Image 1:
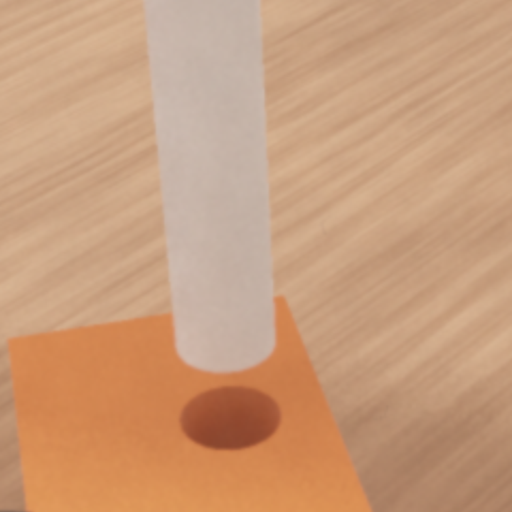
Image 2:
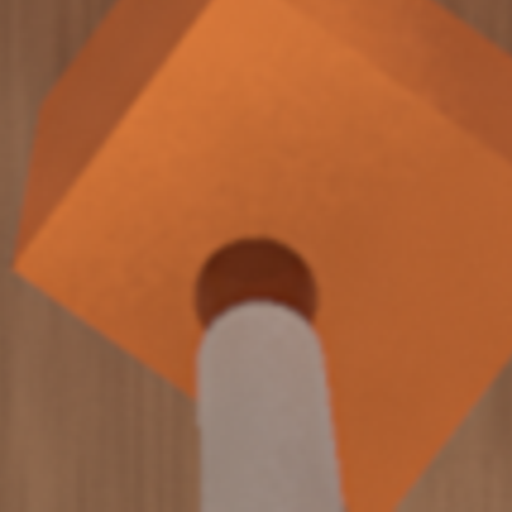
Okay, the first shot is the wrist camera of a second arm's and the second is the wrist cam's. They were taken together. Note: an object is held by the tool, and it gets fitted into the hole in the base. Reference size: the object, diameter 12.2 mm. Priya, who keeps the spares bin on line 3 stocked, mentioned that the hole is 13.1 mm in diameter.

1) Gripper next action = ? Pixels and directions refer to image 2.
It's lined up and straight, so slide it straight in.
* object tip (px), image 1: (225, 342)
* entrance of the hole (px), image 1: (230, 417)
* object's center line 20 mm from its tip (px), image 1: (215, 202)
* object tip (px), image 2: (260, 363)
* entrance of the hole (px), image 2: (255, 297)
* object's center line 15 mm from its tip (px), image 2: (268, 460)
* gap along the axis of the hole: 11.9 mm
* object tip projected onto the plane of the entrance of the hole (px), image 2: (256, 298)
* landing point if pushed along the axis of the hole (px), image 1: (230, 416)
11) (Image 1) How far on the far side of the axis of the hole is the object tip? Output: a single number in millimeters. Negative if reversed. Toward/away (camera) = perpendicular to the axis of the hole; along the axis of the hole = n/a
0.1
